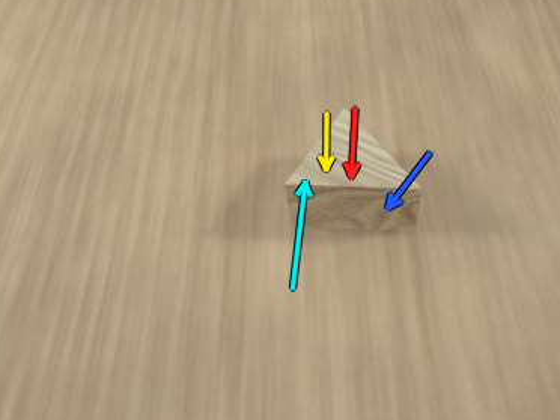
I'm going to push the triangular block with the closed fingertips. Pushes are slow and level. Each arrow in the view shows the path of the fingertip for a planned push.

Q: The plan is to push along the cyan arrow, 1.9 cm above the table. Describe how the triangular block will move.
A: It slides, and turns clockwise by about 35° (seen from above).
